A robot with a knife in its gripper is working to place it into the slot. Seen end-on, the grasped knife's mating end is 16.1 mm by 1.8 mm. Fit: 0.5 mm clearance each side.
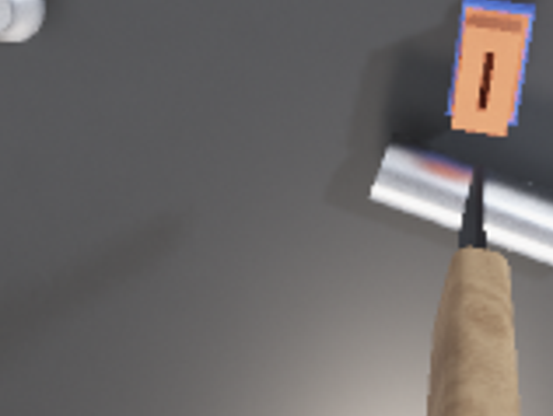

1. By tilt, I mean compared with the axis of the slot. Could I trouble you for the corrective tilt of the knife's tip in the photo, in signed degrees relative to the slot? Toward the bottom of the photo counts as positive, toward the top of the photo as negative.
+6°
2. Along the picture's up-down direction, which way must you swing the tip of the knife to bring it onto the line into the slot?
Downward
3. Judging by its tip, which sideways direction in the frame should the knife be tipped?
Right
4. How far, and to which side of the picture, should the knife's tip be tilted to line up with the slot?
3° to the right
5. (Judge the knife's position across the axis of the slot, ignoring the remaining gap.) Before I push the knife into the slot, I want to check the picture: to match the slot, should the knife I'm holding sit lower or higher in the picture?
higher
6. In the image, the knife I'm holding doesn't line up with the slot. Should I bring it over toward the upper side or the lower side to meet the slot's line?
upper
